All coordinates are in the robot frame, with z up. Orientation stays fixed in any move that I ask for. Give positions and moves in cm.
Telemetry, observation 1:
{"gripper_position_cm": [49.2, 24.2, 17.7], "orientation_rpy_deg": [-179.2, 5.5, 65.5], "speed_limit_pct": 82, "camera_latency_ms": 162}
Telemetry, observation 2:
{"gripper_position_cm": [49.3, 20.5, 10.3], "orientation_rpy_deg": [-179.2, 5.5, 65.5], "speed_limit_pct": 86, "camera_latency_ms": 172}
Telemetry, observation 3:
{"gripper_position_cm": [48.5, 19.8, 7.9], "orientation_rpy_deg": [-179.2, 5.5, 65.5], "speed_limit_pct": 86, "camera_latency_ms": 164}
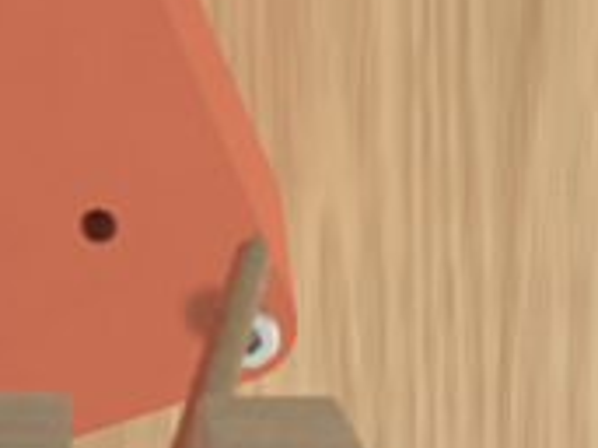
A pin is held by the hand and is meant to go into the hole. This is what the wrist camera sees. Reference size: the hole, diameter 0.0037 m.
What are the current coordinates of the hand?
[48.5, 19.8, 7.9]
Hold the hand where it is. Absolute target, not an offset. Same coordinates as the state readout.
[48.5, 19.8, 7.9]
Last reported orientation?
[-179.2, 5.5, 65.5]
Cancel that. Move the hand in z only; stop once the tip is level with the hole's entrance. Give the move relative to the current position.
[0.0, 0.0, -1.6]
